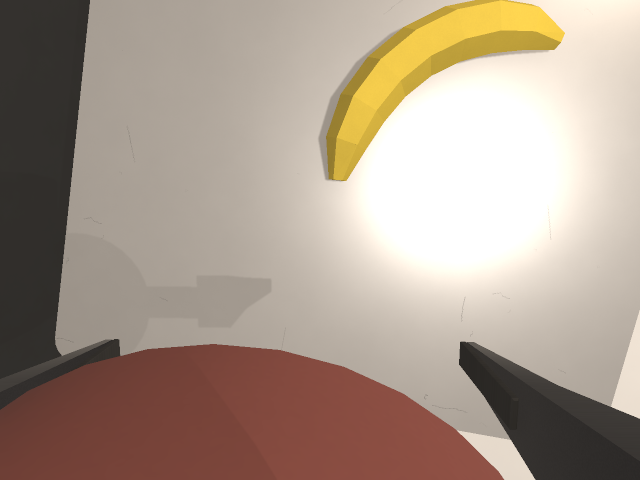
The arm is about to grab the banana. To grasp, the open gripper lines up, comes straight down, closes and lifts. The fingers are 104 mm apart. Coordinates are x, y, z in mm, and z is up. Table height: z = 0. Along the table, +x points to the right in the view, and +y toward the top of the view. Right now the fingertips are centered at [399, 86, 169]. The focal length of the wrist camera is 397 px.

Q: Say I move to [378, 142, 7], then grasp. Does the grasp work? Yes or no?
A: No

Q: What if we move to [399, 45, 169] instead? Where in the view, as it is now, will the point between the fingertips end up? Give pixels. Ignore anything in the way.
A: [290, 475]

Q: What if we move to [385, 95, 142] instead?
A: [257, 300]

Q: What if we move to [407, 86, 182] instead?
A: [314, 371]

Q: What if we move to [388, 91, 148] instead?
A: [262, 316]
